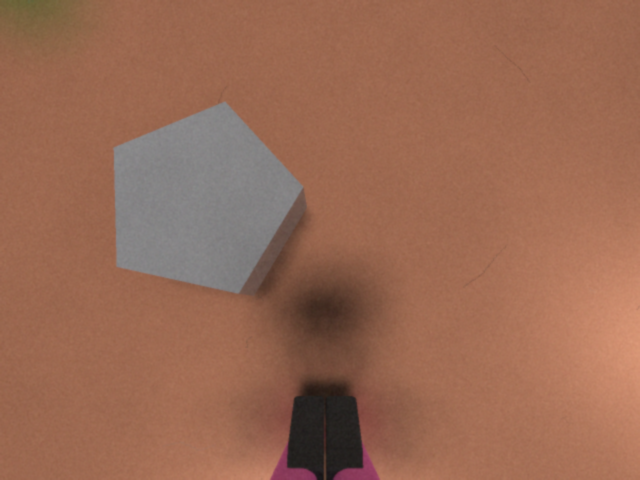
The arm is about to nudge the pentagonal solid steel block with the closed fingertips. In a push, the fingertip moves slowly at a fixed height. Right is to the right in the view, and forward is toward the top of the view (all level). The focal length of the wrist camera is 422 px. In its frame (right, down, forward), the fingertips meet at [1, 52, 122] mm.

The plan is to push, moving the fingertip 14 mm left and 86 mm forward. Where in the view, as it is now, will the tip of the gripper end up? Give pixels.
[281, 136]

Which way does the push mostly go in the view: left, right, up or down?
up

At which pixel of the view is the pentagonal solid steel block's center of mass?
[211, 207]

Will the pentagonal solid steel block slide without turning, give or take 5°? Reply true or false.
false
